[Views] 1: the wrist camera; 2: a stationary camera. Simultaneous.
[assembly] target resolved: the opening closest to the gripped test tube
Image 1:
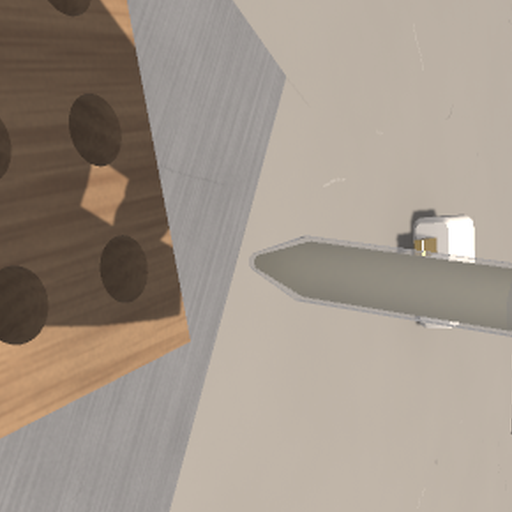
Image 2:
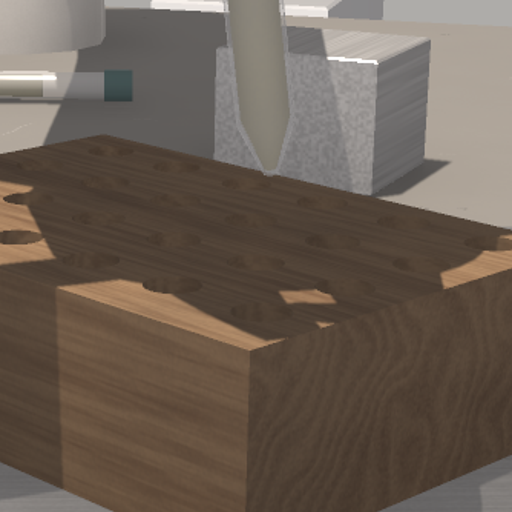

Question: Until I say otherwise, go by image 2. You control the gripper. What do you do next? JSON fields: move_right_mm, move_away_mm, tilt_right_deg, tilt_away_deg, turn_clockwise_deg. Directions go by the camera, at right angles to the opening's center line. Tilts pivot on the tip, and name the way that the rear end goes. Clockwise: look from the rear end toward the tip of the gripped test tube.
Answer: {"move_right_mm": -0.8, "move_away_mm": -0.3, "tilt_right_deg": 7, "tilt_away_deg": 4, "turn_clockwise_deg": 0}
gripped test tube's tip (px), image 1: [253, 261]
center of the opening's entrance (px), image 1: [124, 269]
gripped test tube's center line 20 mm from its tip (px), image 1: [386, 281]
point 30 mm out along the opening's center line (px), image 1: [306, 266]
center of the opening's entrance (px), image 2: [261, 312]
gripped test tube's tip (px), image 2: [270, 173]
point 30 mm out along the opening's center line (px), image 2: [267, 119]
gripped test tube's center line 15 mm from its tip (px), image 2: [261, 76]
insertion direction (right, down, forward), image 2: [-0.01, 0.94, 0.33]
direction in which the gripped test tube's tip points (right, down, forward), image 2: [0.12, 0.92, 0.38]
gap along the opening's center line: 21.8 mm
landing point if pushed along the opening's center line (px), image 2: [266, 311]
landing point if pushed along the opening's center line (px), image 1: [125, 263]
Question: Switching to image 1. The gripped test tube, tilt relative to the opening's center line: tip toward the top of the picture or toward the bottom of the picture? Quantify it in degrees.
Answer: 8.2 degrees up
